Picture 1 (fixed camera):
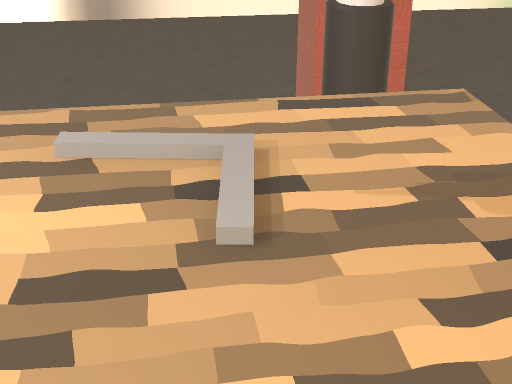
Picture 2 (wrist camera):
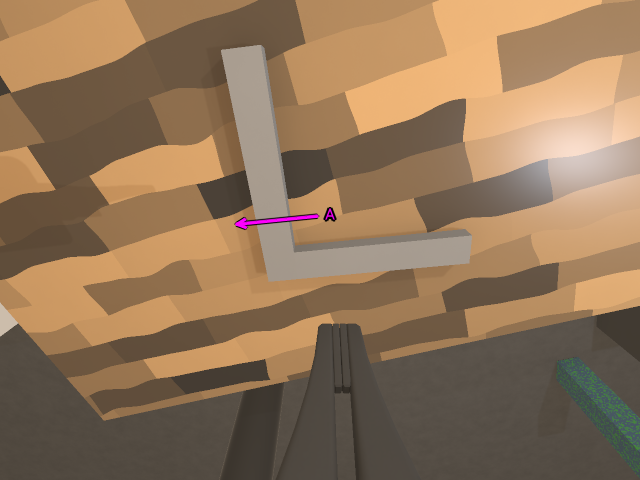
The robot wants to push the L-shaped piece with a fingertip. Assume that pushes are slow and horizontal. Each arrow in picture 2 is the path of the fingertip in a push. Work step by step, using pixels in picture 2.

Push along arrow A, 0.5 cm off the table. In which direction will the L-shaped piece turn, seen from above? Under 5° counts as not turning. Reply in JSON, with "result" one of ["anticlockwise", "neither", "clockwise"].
Center of mass: (321, 215)
Path: (316, 216) to (237, 224)
The line of the push goes through the center of mass.
That leaves almost no lever to turn it.
Answer: {"result": "neither"}
